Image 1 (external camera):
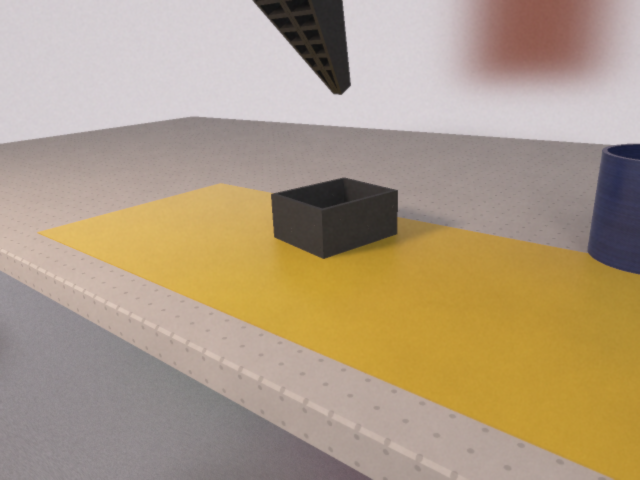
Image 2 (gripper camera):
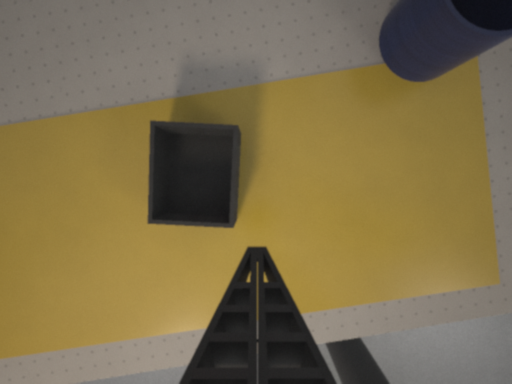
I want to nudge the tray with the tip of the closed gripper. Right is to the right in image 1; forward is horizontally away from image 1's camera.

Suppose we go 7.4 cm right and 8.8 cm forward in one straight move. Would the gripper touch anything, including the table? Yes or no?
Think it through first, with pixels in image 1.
Path of the gripper's tip: [342, 90] to [419, 80]
Height above the table: 14.2 cm to 14.2 cm
Nothing is in the way.
Answer: No
